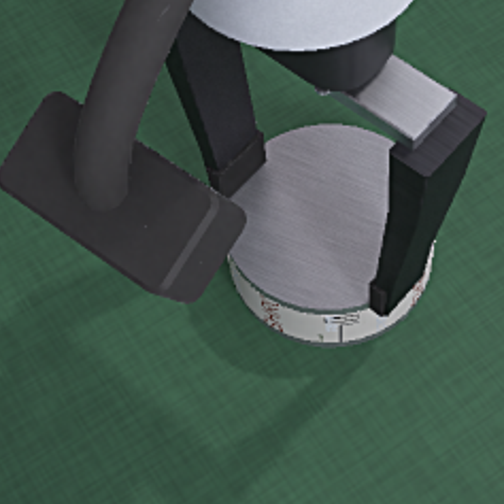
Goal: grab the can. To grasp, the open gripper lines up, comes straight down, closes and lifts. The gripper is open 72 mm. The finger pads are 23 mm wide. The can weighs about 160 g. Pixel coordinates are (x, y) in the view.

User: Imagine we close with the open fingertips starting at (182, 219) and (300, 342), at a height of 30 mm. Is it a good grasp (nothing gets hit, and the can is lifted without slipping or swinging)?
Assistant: No.
